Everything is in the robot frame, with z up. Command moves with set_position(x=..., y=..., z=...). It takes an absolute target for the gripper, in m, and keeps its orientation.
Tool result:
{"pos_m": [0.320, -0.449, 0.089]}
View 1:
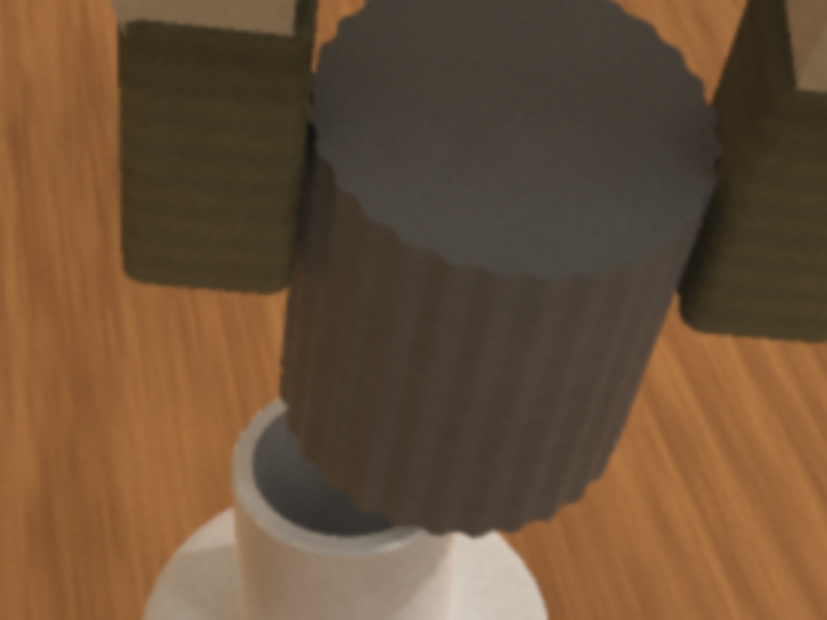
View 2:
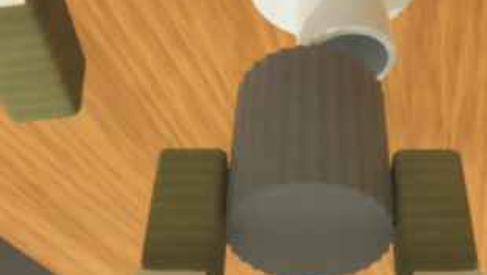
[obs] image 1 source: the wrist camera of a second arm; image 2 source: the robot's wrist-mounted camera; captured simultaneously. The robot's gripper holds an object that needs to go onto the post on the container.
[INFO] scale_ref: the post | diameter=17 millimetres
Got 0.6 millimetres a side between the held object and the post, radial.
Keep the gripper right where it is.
set_position(x=0.320, y=-0.449, z=0.089)
